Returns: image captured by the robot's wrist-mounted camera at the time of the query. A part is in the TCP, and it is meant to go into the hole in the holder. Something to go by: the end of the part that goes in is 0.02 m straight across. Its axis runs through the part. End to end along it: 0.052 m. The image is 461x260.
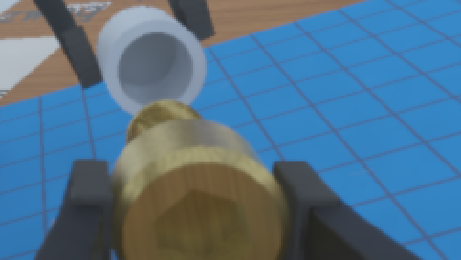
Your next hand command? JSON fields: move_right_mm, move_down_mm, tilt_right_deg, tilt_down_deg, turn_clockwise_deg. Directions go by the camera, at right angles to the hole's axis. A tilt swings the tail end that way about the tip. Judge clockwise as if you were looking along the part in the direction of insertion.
{"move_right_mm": 2.4, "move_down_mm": -9.5, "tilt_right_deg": 4, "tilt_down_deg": 0, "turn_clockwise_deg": 0}

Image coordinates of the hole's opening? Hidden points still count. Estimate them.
(155, 70)

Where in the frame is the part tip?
(166, 137)

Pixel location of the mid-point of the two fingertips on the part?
(187, 203)

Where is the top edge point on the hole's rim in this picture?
(156, 32)

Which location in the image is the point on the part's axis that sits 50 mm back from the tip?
(200, 230)

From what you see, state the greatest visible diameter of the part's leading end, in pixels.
75 px

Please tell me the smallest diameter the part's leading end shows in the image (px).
70 px

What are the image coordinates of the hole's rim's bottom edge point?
(154, 107)

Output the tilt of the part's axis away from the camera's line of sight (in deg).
20.0°

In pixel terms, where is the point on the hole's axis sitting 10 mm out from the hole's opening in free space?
(162, 78)

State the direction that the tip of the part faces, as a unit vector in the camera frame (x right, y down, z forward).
[0.00, -0.27, 0.96]

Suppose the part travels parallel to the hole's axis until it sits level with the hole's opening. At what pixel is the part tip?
(146, 103)

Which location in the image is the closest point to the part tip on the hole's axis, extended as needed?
(177, 99)
